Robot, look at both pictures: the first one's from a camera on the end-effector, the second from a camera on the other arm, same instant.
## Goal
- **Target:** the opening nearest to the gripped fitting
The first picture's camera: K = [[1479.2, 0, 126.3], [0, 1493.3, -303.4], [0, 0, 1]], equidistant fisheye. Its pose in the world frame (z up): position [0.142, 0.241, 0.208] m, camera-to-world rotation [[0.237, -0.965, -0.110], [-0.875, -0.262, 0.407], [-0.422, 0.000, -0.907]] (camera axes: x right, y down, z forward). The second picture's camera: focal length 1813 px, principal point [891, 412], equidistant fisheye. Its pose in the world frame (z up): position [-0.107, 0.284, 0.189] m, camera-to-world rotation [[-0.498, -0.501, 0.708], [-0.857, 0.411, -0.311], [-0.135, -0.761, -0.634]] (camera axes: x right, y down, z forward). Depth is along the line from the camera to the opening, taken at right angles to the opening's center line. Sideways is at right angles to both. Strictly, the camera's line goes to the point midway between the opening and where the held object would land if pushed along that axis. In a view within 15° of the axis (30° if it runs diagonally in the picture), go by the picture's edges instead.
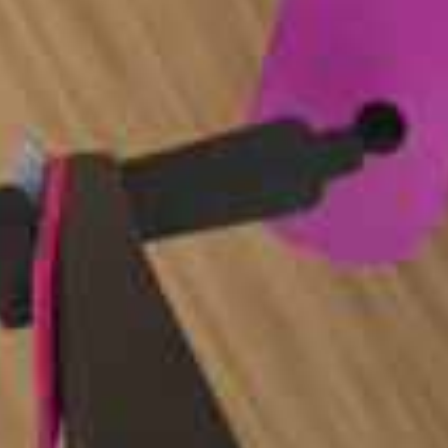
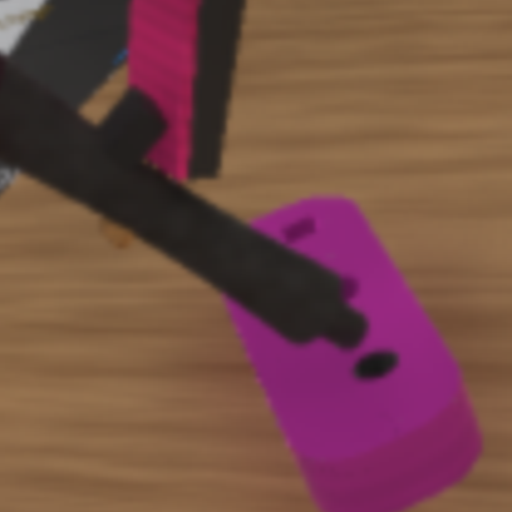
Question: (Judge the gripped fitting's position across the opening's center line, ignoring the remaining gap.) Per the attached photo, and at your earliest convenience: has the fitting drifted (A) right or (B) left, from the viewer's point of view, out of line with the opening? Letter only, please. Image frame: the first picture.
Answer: B
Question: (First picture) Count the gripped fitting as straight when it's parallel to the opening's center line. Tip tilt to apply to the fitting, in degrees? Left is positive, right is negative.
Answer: +31°
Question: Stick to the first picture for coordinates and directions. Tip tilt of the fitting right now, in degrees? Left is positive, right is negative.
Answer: -31°
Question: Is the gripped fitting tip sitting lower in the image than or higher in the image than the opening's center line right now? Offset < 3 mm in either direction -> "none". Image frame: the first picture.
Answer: none
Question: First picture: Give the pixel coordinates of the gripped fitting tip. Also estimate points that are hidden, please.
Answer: [350, 149]
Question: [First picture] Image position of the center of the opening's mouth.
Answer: [379, 128]
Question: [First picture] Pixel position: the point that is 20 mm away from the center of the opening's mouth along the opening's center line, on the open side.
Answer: [322, 185]
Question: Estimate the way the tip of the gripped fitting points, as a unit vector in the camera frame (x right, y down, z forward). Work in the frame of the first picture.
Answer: [0.83, 0.00, 0.56]
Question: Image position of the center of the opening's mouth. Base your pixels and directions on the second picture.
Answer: [375, 364]
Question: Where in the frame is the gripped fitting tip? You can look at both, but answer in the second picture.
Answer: [354, 333]
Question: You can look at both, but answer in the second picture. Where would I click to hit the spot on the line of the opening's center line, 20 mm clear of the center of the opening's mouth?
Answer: [327, 235]
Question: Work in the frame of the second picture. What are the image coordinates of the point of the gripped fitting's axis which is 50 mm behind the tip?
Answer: [51, 142]
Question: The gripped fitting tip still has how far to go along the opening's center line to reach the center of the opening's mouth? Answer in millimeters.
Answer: 6.3 mm
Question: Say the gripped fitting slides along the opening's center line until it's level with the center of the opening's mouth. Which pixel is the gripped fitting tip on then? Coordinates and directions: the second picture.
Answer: [369, 372]
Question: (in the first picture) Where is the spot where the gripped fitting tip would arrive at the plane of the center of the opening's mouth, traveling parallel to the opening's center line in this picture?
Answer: [366, 133]
